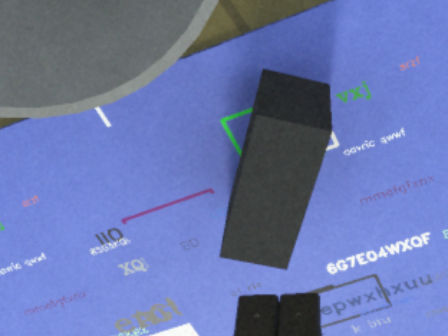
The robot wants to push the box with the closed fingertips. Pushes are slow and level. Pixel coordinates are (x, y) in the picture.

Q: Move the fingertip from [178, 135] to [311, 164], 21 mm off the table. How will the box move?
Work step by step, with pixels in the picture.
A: In the picture, it goes mostly right.
The center of mass is at [274, 170]. Projected to the push's height, it's at [274, 177].
The push's line passes above the center of mass.
Pushing right, above the center of mass, turns it clockwise.
Answer: It slides, and turns clockwise by about 40° (seen from above).
